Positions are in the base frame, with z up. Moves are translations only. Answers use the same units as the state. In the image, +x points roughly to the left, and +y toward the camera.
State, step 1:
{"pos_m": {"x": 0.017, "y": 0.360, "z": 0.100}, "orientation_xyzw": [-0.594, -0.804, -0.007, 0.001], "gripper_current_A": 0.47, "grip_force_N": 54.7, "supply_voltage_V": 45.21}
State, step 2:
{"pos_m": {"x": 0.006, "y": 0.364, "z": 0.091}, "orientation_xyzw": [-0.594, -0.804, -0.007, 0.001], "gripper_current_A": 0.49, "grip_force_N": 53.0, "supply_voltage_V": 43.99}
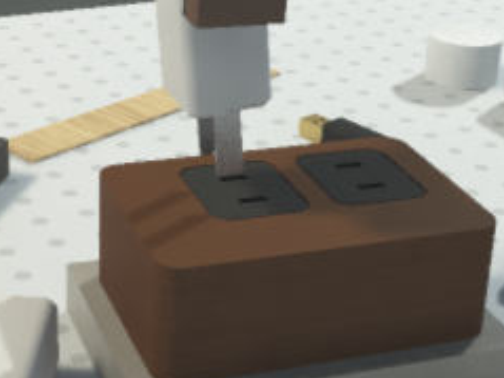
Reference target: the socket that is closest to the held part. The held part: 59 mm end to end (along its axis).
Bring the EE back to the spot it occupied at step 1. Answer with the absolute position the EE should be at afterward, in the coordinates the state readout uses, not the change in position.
{"x": 0.017, "y": 0.360, "z": 0.100}
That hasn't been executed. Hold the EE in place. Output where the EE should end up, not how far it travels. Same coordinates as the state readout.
{"x": 0.006, "y": 0.364, "z": 0.091}
